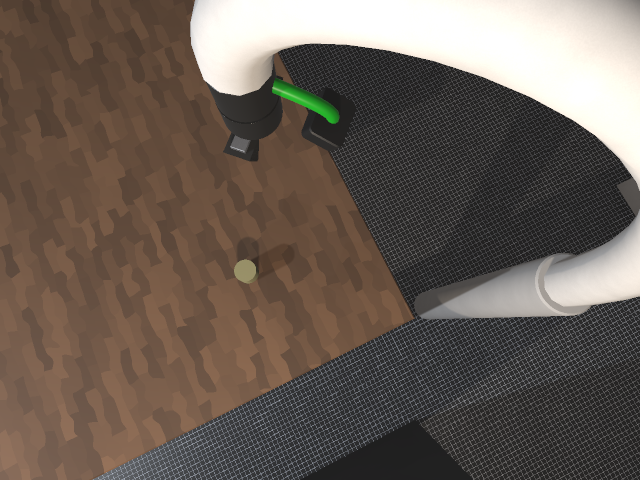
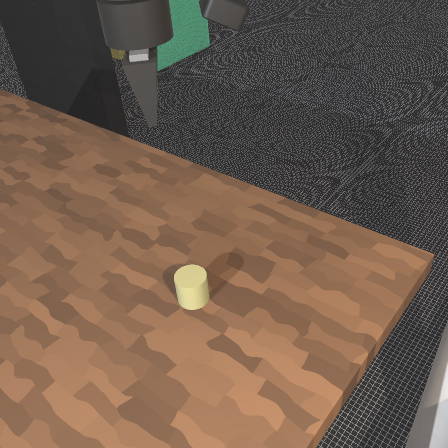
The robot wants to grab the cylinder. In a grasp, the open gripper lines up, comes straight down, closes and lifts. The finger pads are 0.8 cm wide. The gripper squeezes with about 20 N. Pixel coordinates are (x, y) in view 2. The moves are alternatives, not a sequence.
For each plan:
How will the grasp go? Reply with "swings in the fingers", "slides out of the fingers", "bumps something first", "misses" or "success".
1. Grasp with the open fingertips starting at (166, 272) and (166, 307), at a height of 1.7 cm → misses
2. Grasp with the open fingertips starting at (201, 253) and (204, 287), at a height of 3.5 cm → misses
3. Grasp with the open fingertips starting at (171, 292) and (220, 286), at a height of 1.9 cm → success
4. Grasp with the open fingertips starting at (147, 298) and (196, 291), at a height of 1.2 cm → bumps something first
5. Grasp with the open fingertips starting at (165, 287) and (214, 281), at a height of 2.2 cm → success
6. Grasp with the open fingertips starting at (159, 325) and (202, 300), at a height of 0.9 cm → bumps something first
